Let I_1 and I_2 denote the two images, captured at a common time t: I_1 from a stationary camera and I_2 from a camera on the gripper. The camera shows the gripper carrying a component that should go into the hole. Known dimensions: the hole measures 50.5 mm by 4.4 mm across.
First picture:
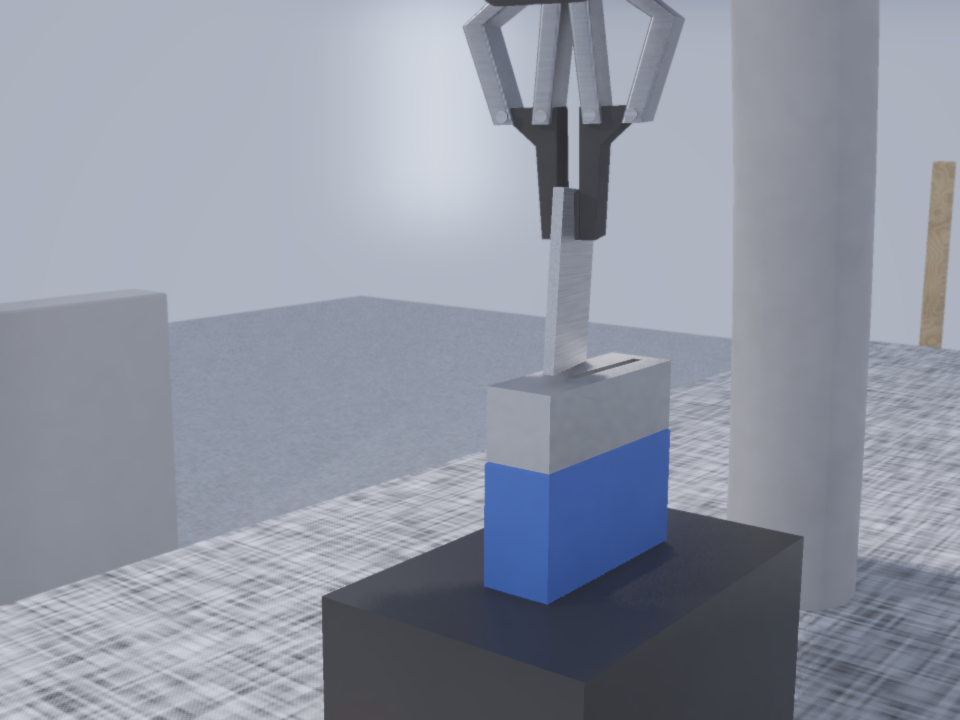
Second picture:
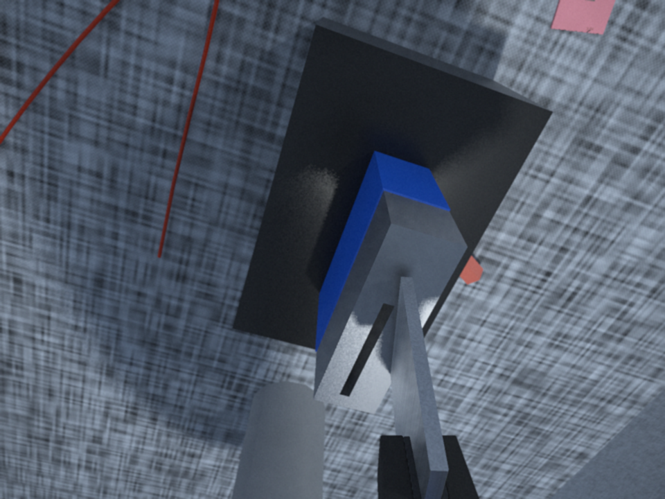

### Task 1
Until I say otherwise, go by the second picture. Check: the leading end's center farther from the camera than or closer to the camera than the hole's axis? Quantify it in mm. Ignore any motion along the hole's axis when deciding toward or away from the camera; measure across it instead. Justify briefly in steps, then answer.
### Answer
The second picture: leading end at [400, 329], hole at [365, 353]
The first picture: leading end at [565, 367], hole at [605, 368]
Let g be the gap along the axis, d the offset away from the second picture's camera, and s the offset to the right in the second picture
s ≈ 14.5 mm
In the second picture it looks -7.8 mm out along the axis: 0.69 g + 0.73 d - 0.04 s = -7.8
In the first picture it looks -0.2 mm out along the axis: 0.98 g + 0.19 d + 0.01 s = -0.2
Solving: g = 1.9 mm, d = -11.7 mm
So: 11.7 mm closer
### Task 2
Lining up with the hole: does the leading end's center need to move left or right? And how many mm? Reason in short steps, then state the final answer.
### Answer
Leading end at [400, 329], hole at [365, 353]
Gap along the axis ≈ 1.8 mm
Pushed straight in, it lands at [399, 326]
Its miss has a component of 37.6 px right
Scale that way ≈ 2.6 px/mm
Offset = 37.6 / 2.6 = 14.5 mm
So: 14.5 mm left
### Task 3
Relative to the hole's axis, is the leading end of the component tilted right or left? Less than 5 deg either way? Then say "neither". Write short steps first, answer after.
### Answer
Leading end at [400, 329]
50 mm back along its center line: [416, 456]
If it were straight, that would be at [422, 449]
The difference has a component of 5.9 px left
At about 3.63 px/mm, that's 5.9 / 3.63 = 1.6 mm
Its tail end leans asin(1.6 / 50) = 2° that way, so its leading end points right
So: neither
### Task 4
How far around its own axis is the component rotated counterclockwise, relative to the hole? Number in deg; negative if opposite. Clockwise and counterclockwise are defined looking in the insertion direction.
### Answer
18
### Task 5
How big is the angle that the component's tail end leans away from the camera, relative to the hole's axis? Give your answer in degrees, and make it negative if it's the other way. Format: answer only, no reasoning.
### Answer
3
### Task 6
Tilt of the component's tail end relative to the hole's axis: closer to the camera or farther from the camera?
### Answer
Farther
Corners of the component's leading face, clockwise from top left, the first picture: [542, 375], [576, 360], [586, 361], [553, 376]
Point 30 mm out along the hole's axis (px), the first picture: [607, 292]
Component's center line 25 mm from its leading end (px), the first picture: [569, 303]
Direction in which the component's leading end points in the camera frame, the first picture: [-0.05, 0.99, 0.13]
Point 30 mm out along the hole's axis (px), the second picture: [369, 416]
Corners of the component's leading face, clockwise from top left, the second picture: [400, 276], [412, 276], [400, 375], [390, 374]
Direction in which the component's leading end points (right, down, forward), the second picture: [0.04, -0.55, 0.83]
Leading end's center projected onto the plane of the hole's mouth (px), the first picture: [565, 372]
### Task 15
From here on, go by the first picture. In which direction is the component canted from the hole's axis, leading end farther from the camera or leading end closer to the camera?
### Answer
Closer
